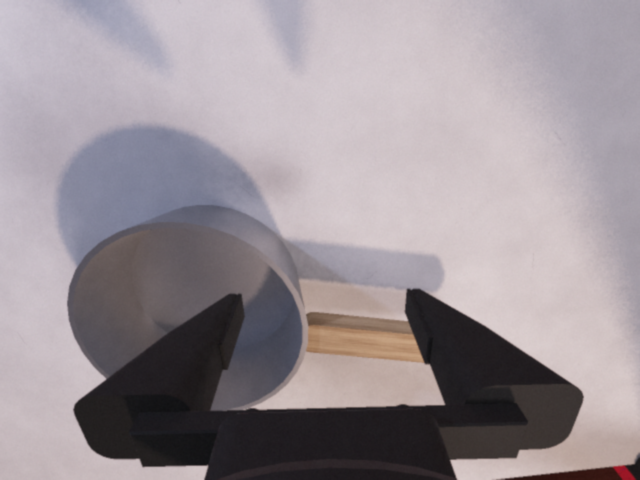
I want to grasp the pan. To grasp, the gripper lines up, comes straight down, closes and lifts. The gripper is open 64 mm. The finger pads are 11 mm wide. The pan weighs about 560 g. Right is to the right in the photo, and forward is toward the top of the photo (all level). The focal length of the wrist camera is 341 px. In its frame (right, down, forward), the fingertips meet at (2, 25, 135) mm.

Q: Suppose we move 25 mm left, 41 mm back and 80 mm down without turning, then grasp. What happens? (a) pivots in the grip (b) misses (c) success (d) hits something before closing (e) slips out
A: a
